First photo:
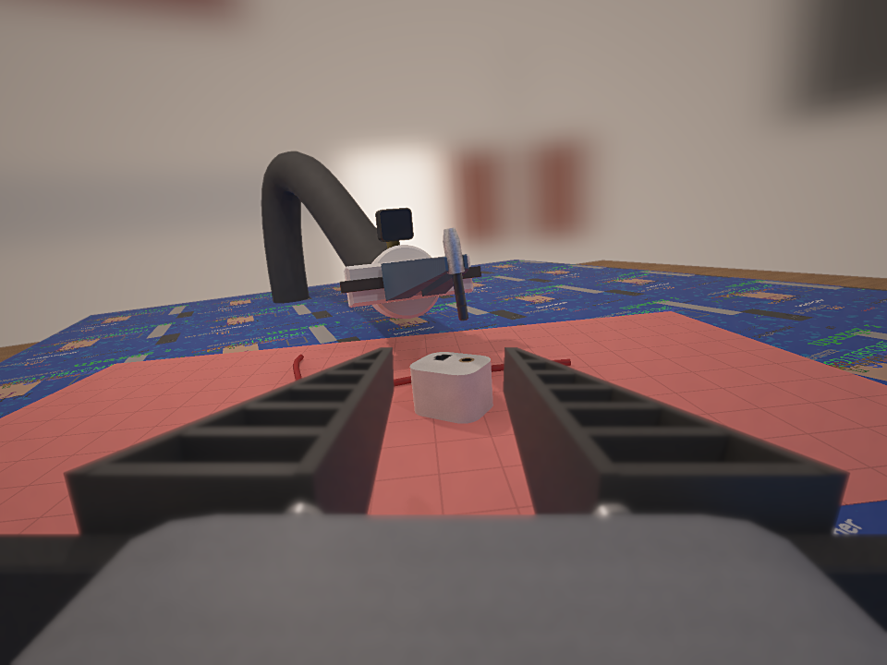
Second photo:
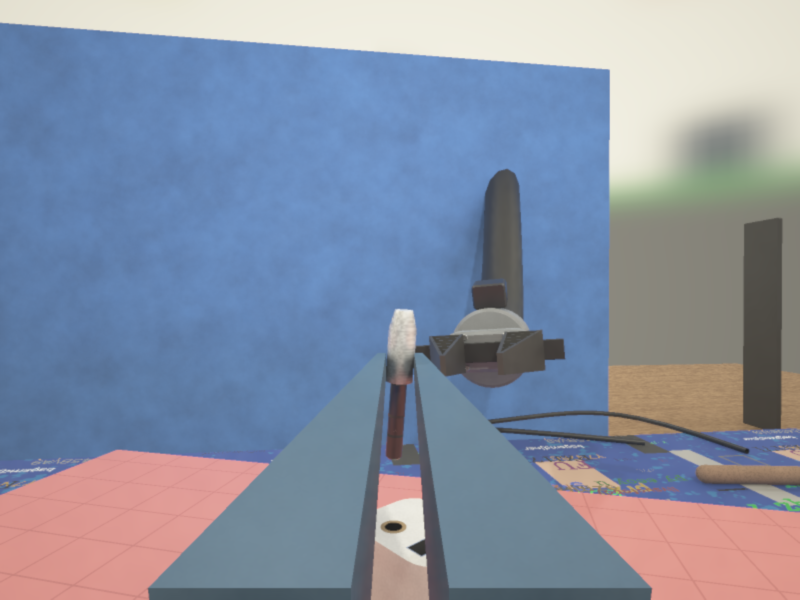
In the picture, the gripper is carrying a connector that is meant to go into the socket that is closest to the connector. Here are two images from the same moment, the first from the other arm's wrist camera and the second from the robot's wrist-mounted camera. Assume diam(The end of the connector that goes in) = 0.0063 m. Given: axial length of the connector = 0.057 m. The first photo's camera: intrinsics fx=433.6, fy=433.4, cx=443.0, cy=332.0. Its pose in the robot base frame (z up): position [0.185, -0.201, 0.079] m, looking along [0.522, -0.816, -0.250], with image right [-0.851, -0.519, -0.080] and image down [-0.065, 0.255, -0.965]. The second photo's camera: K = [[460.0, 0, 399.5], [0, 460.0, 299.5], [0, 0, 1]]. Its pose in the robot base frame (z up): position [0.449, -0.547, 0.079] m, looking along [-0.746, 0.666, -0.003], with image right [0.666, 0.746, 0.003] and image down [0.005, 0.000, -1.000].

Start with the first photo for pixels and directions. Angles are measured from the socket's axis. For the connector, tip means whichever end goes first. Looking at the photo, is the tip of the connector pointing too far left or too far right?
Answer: It's pointing too far right.

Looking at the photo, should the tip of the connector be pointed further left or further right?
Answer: It should be pointed further left.
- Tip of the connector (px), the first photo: [464, 320]
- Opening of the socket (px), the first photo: [466, 360]
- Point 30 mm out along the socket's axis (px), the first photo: [463, 314]
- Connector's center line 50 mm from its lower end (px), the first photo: [451, 240]
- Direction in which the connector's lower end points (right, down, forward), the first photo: [0.17, 0.97, 0.20]
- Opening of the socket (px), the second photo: [393, 526]
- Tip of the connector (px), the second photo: [393, 457]
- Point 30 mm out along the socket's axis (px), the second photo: [393, 448]
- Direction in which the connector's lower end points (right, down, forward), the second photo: [-0.07, 0.99, 0.08]
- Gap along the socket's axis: 26.4 mm
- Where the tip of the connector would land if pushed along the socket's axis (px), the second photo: [393, 526]
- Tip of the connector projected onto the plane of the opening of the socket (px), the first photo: [466, 360]

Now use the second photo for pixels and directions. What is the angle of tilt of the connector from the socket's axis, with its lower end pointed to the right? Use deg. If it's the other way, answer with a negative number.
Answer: -3.8

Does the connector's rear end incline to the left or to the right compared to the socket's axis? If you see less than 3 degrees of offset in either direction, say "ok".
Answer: Right
